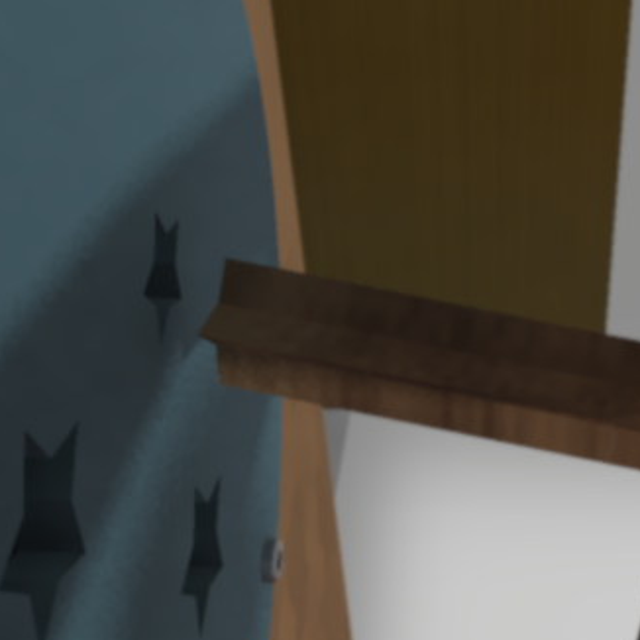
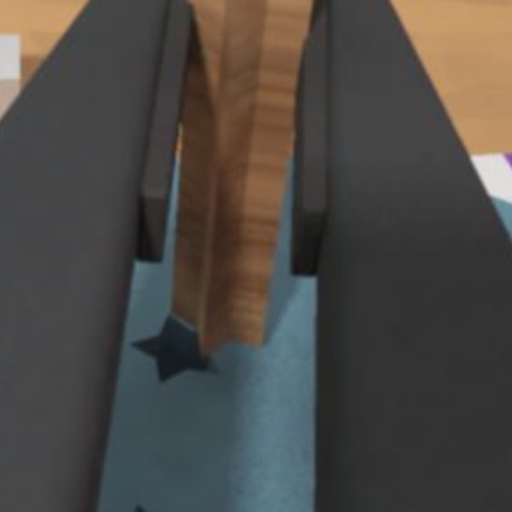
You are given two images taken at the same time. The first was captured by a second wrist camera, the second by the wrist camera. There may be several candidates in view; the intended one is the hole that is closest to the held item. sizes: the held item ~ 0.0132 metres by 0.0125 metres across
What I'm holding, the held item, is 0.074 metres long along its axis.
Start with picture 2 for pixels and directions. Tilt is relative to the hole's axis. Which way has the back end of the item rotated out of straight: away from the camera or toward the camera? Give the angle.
Toward the camera, 16°

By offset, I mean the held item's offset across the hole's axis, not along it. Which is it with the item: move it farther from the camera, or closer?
Move it closer to the camera, 0.8 mm.

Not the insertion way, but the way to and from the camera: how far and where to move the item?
0.8 mm closer to the camera

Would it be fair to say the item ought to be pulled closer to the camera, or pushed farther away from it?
pulled

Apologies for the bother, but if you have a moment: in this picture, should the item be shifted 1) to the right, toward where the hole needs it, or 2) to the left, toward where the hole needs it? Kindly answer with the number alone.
2

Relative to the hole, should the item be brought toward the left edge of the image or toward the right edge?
It should be brought toward the left edge.

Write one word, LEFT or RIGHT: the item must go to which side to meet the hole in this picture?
LEFT
